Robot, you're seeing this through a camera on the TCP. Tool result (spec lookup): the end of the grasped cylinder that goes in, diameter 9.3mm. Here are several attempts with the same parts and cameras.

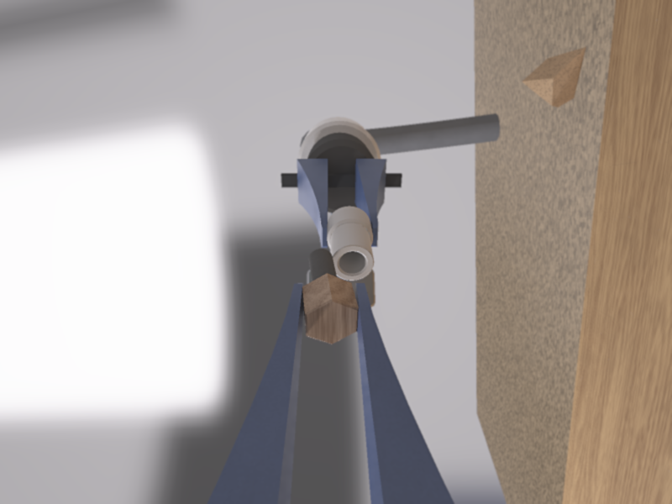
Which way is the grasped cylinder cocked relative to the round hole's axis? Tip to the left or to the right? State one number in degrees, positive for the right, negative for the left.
-7
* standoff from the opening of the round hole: 1 mm

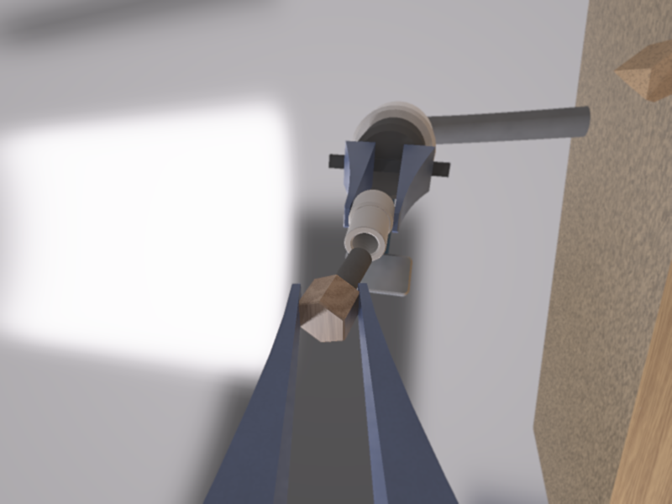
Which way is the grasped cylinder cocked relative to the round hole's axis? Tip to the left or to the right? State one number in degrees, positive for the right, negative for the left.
12
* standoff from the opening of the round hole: 11 mm

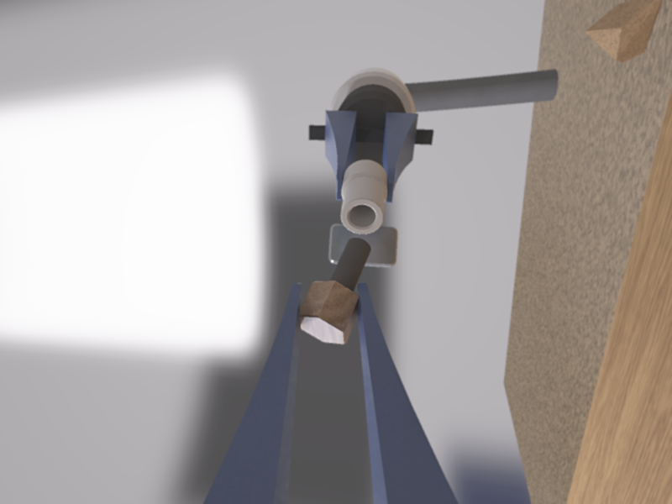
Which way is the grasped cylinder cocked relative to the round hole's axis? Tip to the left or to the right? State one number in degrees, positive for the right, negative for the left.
16
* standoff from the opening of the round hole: 15 mm

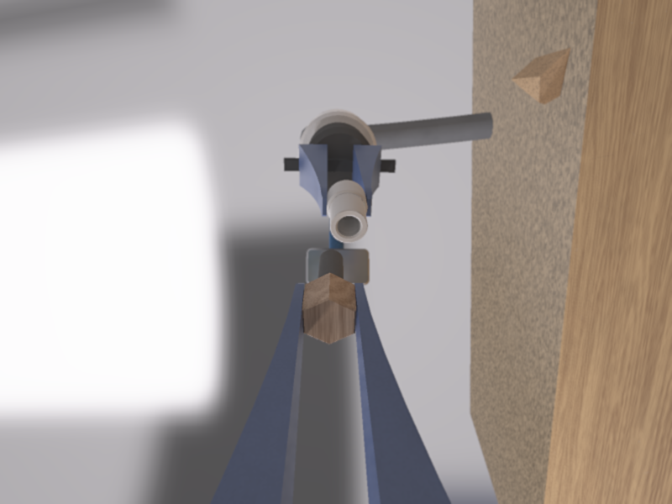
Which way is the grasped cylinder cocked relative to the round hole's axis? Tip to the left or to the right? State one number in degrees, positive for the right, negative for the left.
1
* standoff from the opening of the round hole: 27 mm

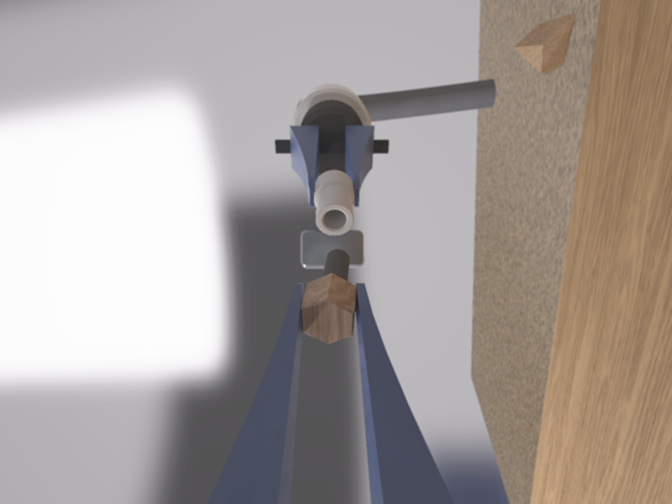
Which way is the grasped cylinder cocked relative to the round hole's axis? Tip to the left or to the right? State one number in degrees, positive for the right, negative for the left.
7
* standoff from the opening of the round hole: 29 mm

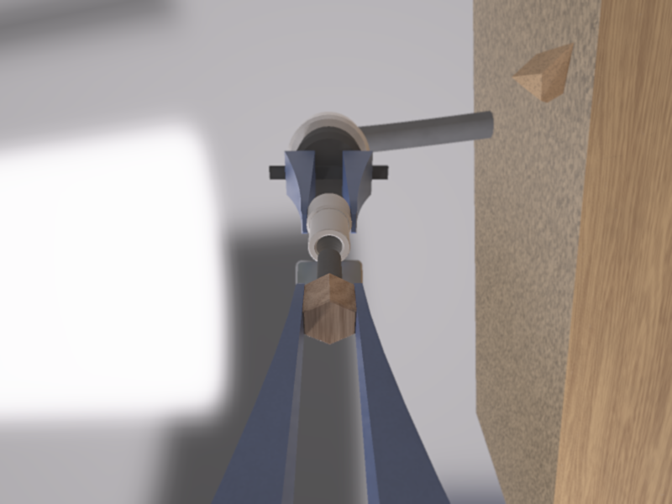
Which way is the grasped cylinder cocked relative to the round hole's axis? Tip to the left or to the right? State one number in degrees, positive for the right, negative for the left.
0
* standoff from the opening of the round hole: 7 mm

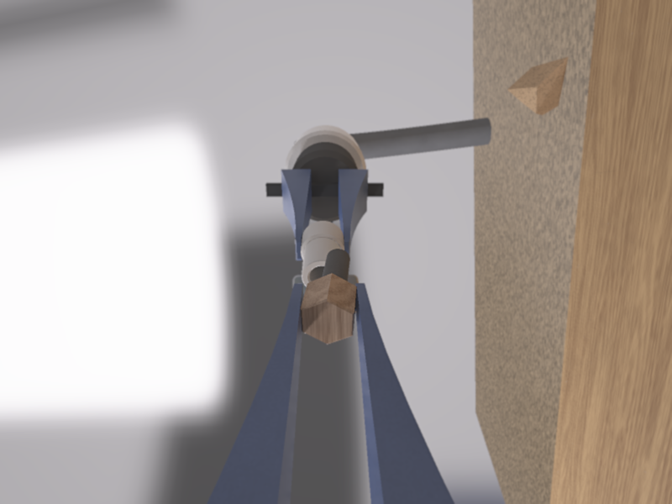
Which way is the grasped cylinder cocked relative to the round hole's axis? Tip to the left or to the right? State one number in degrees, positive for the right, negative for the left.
7
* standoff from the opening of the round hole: 4 mm

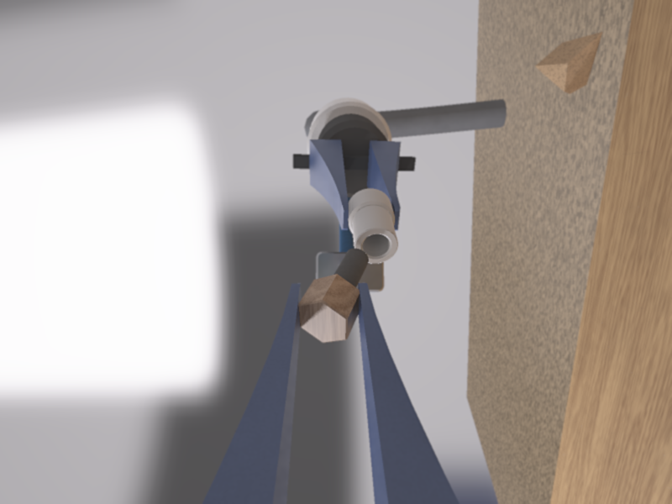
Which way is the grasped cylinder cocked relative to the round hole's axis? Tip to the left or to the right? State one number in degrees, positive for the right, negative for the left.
21
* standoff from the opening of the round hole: 4 mm
